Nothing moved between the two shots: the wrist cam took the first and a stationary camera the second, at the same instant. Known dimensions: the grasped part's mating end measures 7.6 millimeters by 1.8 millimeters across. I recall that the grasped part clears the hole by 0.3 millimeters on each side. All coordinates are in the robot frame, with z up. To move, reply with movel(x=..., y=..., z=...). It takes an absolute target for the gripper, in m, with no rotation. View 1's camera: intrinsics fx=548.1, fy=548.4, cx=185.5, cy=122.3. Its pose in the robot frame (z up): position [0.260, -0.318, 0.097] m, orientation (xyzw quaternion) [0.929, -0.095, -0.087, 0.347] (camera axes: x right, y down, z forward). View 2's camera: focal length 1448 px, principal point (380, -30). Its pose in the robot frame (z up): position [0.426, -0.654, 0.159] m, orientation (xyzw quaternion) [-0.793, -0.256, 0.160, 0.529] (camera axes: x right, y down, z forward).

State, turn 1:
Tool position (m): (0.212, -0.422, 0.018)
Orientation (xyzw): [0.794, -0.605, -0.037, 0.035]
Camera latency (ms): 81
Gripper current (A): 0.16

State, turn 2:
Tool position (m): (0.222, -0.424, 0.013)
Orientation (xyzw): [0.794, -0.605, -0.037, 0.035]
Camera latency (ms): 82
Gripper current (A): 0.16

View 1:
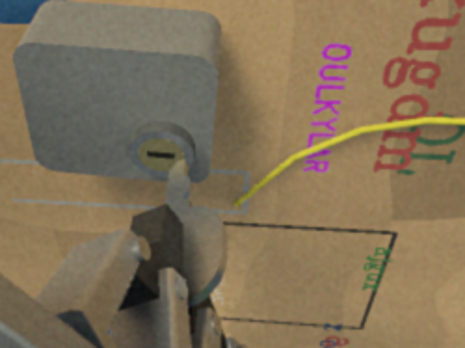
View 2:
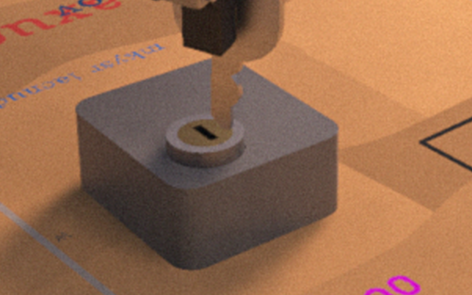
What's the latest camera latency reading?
82 ms

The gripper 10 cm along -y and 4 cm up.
movel(x=0.222, y=-0.524, z=0.053)

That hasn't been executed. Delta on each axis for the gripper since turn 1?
(0.010, -0.002, -0.005)
